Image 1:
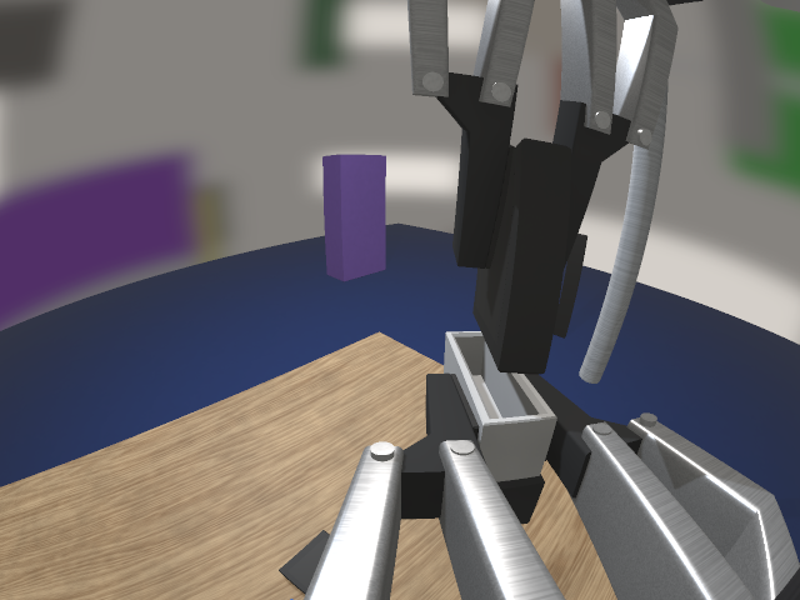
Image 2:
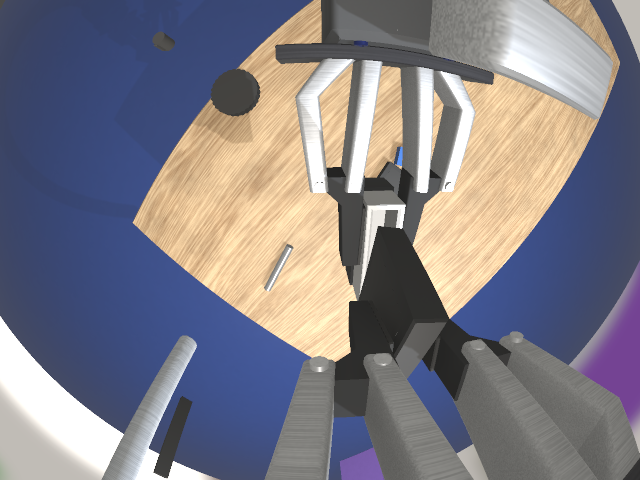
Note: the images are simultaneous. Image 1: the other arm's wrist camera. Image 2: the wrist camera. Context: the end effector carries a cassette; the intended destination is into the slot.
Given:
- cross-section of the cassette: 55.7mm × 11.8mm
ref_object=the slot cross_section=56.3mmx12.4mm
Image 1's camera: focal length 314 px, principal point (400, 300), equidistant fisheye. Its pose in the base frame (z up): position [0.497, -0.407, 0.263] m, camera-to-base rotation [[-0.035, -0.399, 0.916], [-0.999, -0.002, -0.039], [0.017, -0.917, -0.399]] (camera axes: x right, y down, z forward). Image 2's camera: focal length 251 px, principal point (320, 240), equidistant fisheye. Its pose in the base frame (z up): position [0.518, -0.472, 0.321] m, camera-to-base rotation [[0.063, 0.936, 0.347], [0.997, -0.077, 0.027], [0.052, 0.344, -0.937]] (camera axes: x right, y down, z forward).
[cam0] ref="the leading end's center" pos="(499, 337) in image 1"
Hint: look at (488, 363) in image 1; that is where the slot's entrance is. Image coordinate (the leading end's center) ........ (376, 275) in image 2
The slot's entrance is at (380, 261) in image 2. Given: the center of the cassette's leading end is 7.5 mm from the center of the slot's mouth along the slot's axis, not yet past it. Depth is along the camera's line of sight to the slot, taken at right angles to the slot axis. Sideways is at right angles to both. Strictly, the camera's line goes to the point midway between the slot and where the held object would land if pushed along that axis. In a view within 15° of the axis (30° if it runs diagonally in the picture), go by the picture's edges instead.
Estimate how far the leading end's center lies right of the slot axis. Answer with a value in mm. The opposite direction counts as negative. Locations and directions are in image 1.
2.7

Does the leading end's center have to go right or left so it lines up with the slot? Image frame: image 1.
left

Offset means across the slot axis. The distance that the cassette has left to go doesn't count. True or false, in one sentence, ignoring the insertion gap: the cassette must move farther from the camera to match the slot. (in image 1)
False, it must not move farther from the camera.

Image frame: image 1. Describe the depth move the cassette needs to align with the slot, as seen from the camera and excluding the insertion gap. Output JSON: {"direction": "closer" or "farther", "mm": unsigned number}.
{"direction": "closer", "mm": 4.1}

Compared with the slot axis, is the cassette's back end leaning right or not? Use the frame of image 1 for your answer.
yes

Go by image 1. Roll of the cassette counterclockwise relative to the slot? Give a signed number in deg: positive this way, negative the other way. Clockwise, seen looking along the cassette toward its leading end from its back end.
-7

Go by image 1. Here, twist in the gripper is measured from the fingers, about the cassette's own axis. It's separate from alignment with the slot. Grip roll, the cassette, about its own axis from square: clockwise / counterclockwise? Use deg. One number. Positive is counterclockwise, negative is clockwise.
-7

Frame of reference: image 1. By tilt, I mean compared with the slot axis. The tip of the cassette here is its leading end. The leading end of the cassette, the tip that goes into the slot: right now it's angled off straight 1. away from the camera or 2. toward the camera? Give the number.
2

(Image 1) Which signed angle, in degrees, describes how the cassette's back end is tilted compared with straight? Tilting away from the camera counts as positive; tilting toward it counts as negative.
+3°
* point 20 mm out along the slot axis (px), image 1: (494, 301)
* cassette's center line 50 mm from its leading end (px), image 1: (516, 176)
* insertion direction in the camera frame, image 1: [0.00, 0.97, 0.23]
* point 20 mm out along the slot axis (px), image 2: (392, 286)
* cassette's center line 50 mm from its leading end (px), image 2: (398, 363)
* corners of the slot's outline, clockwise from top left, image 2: (373, 211), (399, 210), (384, 300), (364, 302)
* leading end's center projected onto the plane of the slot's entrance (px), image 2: (372, 266)
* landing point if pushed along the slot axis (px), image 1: (497, 359)
